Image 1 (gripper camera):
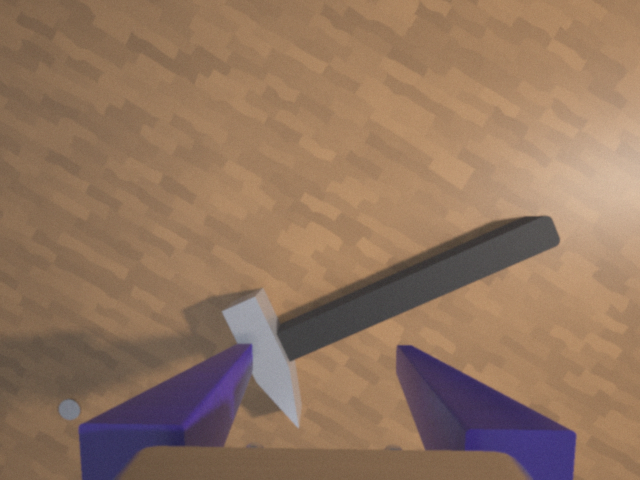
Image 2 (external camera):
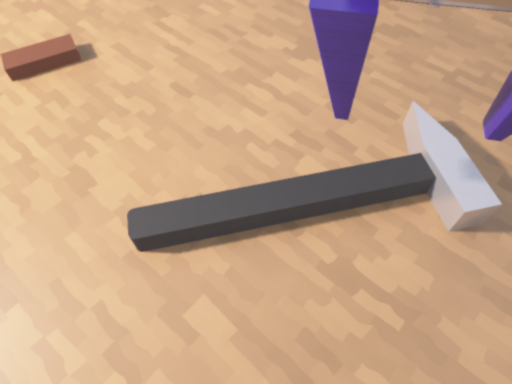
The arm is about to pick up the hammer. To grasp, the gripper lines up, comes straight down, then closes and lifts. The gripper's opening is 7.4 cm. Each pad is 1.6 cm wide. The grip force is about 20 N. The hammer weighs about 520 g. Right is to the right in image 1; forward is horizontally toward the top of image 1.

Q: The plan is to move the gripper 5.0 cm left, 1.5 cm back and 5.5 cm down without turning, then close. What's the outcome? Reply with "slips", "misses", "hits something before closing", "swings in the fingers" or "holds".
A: misses

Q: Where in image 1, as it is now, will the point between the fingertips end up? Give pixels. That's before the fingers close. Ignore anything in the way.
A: (254, 339)

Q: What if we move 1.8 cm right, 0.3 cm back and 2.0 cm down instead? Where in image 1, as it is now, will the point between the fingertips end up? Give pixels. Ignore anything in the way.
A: (355, 347)

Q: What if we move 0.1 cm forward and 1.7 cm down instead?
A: (324, 341)
